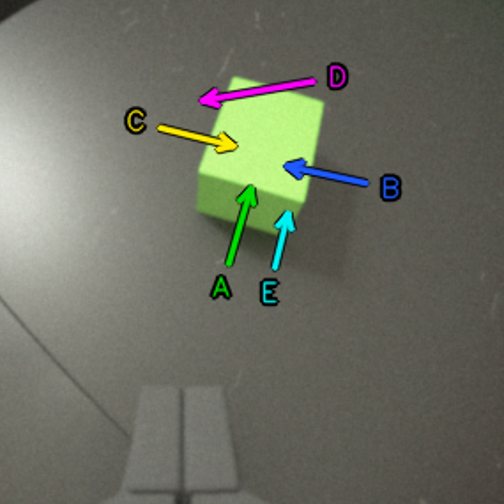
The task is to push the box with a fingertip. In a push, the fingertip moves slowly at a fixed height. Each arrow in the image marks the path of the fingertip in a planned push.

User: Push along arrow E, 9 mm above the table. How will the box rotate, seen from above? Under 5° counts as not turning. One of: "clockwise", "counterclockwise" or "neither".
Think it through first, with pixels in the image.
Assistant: The push goes from (274, 267) to (288, 213).
In the image, it goes mostly up.
The center of mass is at (260, 155). Projected to the push's height, it's at (257, 166).
The push's line passes right of the center of mass.
Pushing up, right of the center of mass, turns it counterclockwise.
Answer: counterclockwise
